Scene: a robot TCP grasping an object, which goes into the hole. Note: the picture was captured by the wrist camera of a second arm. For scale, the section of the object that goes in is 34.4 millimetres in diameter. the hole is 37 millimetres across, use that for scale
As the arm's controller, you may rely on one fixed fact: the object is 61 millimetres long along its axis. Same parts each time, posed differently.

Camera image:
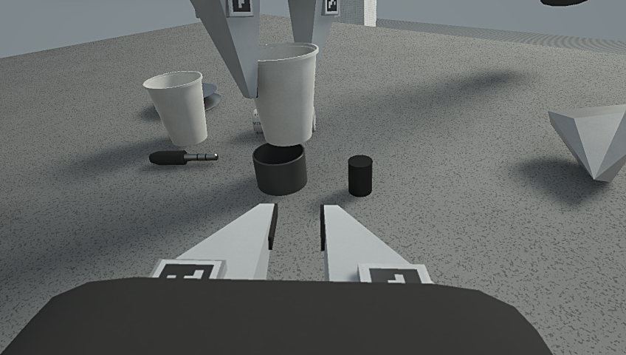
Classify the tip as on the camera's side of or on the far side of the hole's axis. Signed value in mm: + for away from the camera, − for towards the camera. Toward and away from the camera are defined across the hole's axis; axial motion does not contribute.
+3.4

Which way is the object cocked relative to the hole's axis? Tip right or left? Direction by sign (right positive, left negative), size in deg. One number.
0

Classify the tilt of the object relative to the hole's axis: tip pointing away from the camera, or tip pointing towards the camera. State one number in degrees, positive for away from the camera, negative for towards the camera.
-1
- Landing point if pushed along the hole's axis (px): [290, 148]

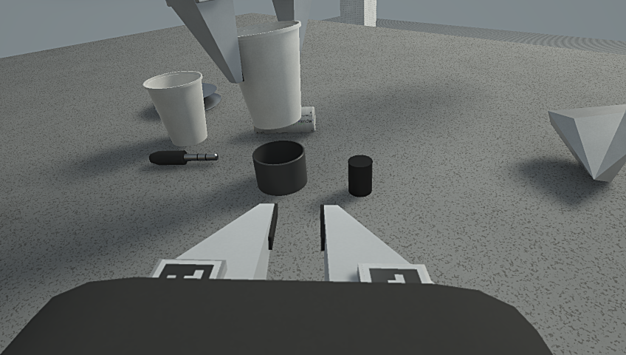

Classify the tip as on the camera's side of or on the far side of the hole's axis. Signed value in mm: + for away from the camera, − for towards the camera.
+0.8

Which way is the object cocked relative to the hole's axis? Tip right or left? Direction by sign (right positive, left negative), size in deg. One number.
+3

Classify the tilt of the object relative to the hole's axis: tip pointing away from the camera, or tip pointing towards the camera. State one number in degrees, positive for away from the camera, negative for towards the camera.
-3
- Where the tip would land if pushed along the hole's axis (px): [281, 150]

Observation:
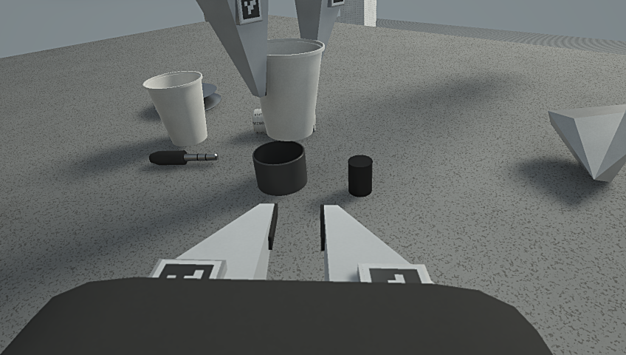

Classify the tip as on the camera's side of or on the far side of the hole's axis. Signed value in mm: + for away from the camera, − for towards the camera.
+7.2

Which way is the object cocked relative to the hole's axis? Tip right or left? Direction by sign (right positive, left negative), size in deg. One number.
-3

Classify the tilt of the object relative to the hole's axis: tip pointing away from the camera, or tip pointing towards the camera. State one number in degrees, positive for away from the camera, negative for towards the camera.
0
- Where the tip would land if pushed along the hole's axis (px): [291, 145]

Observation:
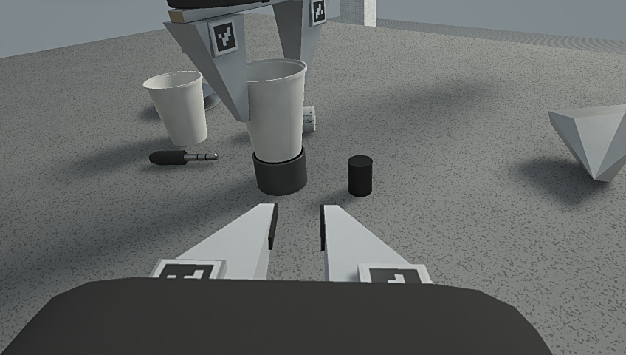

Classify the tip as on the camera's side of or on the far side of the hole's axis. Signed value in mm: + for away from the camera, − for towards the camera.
0.0

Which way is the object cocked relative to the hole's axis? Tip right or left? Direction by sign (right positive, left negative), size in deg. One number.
0

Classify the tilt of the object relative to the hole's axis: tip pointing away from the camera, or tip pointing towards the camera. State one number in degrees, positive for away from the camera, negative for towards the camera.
0
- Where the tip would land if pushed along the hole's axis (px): [278, 151]

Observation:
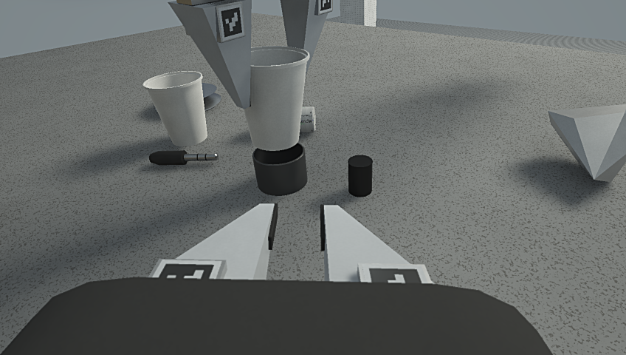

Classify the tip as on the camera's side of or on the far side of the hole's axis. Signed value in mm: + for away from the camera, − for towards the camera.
+2.5

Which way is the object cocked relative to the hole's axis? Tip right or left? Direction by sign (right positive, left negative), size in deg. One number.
-3

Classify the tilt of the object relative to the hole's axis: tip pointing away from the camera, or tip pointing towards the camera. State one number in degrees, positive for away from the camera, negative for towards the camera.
+1
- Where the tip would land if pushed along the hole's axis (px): [277, 150]
